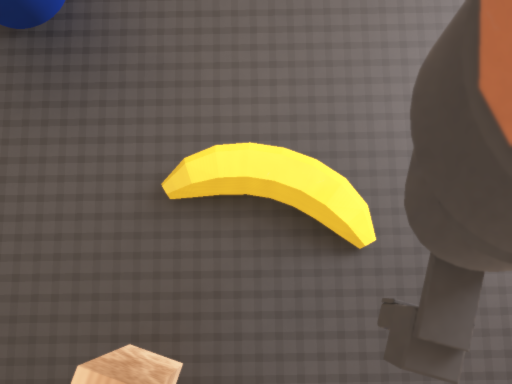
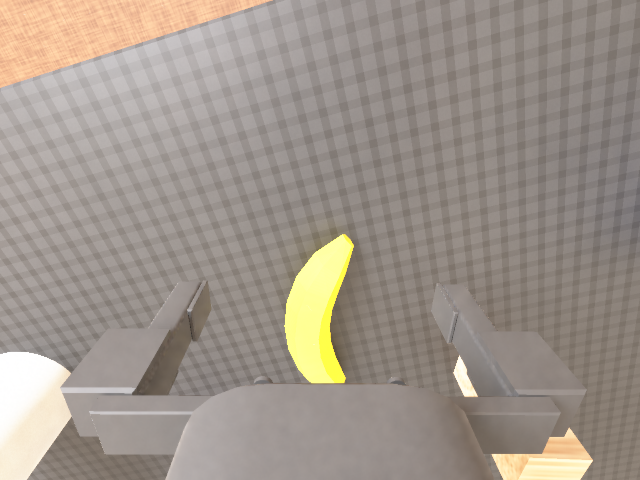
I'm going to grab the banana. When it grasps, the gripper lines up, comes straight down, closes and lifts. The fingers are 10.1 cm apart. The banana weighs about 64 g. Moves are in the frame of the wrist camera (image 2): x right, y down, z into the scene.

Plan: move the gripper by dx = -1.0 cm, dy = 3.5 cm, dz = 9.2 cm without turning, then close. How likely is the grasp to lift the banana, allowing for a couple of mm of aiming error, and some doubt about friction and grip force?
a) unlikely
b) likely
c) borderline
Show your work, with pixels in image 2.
Open fingertips: (237, 323) and (378, 324)
Their height above the table: 1.1 cm
Way in: clear.
The fingers overlap it by 1.7 cm from their tips.
Width at the pads: 3.2 cm
Once gripped, the pads press on it head-on.
Weight: about 64 g
Center of mass: (315, 325), 0.6 cm horizontally from the middle of where it's gripped
The pads can hold that.
Answer: b

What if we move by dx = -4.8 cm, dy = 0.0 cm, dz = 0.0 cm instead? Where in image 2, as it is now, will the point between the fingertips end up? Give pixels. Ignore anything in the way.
(216, 295)

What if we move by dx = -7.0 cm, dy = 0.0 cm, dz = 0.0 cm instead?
(167, 295)

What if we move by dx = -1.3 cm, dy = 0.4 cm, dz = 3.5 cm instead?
(298, 292)

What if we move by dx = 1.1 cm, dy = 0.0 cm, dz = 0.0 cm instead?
(346, 295)

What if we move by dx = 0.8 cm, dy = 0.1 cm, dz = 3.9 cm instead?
(335, 286)

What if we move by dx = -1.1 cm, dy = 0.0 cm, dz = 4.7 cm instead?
(303, 283)

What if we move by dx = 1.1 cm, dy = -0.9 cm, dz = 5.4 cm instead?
(340, 266)
